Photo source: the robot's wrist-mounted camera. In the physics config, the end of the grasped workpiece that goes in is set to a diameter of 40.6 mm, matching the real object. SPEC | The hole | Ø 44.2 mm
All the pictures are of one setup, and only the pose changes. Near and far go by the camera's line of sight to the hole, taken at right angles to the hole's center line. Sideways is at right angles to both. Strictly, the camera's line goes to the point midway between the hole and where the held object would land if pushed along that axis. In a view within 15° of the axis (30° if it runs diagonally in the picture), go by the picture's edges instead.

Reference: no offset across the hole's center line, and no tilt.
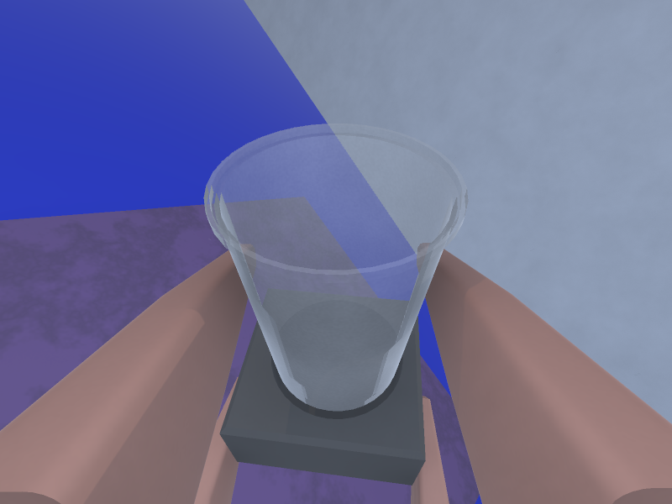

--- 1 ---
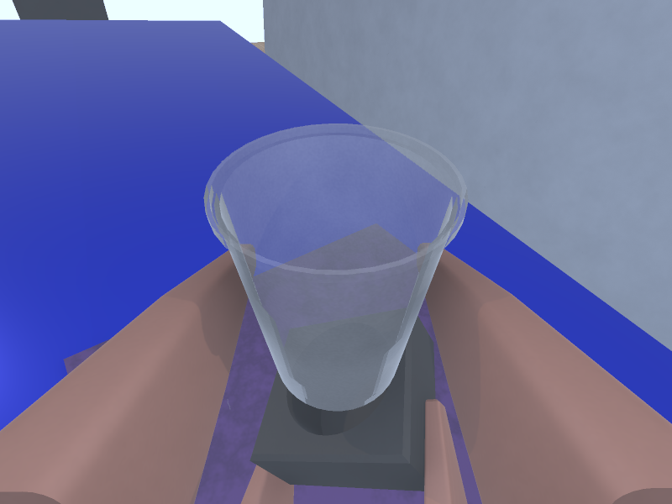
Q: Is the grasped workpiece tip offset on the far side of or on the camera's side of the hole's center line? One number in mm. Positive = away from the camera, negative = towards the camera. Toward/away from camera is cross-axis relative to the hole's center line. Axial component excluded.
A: -6

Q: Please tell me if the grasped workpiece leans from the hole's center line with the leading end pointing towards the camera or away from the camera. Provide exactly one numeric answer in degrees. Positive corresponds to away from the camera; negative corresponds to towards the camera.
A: 21

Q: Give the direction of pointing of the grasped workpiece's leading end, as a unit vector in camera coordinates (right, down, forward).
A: [0.01, 0.72, 0.70]

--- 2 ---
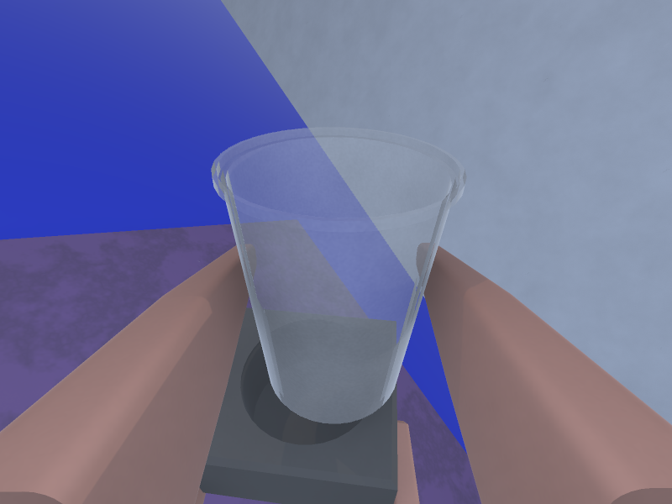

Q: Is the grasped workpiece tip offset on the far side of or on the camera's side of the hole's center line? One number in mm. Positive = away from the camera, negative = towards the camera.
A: 0

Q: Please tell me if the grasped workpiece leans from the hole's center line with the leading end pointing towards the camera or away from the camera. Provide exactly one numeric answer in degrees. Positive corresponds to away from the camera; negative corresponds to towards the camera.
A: -6

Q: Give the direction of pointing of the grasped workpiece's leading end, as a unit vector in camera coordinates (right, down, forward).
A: [-0.02, 0.83, 0.56]

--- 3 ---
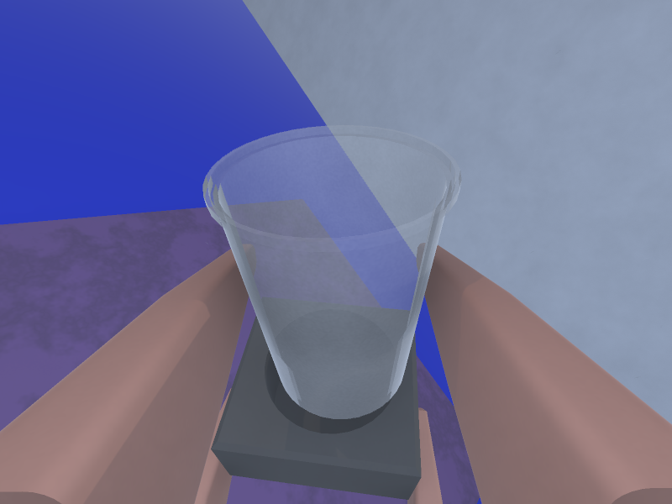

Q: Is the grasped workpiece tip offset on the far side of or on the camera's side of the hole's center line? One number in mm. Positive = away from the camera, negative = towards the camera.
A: 0

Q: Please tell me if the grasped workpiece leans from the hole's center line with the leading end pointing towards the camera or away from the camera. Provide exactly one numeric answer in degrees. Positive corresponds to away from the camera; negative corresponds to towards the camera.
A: -6

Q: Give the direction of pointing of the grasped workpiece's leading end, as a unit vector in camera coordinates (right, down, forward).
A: [0.04, 0.79, 0.62]
